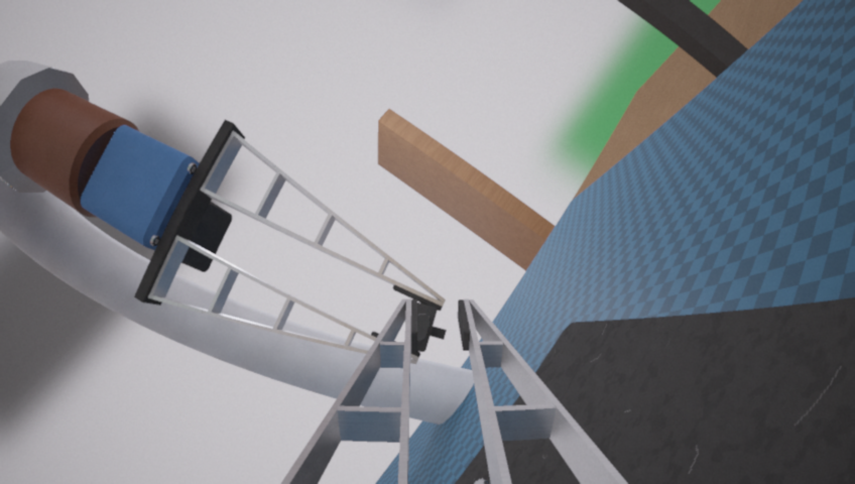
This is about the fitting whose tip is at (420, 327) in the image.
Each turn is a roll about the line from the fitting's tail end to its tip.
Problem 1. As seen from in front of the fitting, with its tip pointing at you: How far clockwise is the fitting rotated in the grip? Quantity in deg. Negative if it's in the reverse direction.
-9
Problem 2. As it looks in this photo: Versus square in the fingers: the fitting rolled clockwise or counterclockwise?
Counterclockwise
